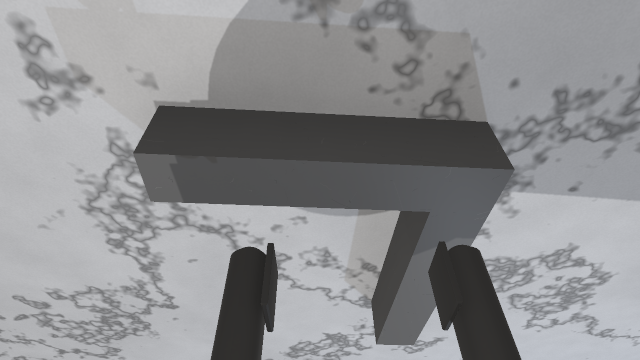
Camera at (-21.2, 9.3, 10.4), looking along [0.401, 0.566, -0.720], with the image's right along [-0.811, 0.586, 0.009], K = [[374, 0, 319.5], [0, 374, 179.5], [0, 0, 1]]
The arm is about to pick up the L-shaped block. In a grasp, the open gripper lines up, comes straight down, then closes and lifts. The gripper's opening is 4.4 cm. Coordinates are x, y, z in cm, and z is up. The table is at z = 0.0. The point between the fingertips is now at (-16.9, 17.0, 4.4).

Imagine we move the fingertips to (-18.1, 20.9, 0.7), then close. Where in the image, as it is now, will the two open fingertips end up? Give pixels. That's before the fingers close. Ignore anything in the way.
(372, 214) and (482, 213)

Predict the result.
It's held firmly, and lifts cleanly.
